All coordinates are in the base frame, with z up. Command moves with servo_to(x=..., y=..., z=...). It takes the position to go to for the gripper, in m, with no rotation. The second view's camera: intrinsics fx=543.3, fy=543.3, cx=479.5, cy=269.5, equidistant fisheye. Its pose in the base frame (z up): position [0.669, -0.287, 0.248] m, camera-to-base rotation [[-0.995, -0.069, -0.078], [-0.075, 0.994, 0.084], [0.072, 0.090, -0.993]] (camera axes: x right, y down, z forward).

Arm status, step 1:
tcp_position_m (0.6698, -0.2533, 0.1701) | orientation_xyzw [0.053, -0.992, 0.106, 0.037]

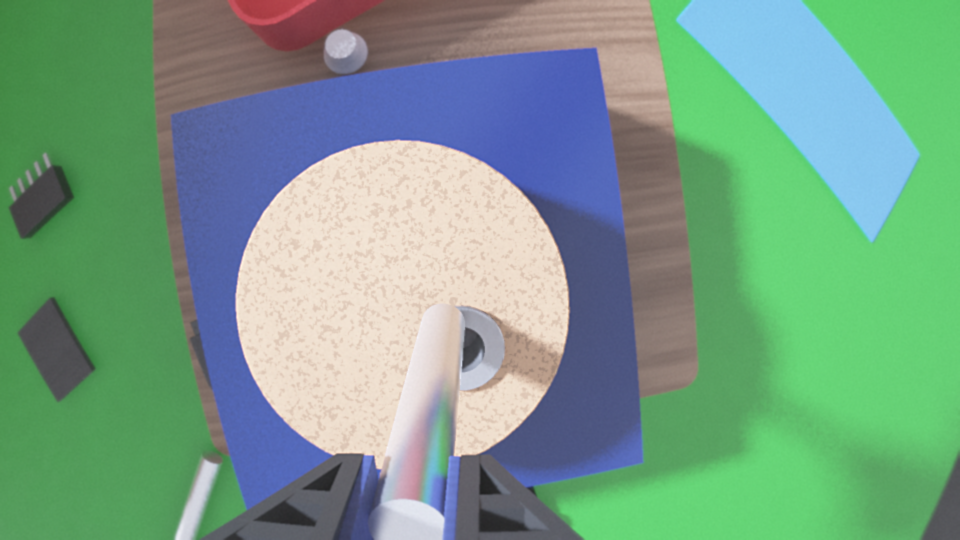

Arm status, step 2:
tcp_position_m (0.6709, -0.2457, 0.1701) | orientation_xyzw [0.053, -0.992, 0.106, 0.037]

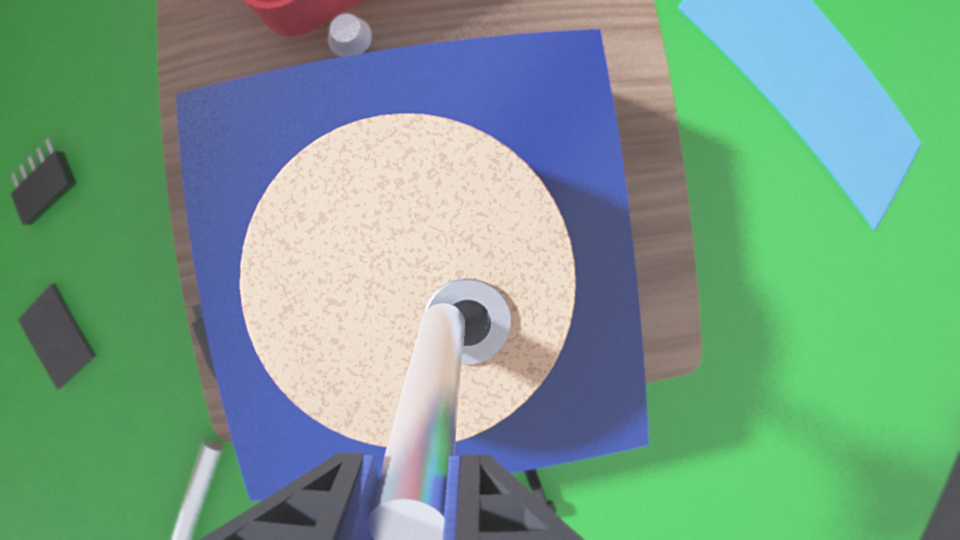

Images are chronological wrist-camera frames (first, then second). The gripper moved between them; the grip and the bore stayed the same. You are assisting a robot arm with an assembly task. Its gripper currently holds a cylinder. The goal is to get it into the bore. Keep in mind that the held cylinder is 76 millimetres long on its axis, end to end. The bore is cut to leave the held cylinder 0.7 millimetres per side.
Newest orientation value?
[0.053, -0.992, 0.106, 0.037]
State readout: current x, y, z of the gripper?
(0.6709, -0.2457, 0.1701)
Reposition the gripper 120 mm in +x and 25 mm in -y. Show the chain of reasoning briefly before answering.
Now at (0.6709, -0.2457, 0.1701)
Move by (0.1200, -0.0250, 0.0000)
x: 0.6709 + 0.1200 = 0.7909
y: -0.2457 - 0.0250 = -0.2707
z: 0.1701 + 0.0000 = 0.1701
Answer: servo_to(x=0.7909, y=-0.2707, z=0.1701)
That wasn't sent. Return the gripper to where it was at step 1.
servo_to(x=0.6698, y=-0.2533, z=0.1701)
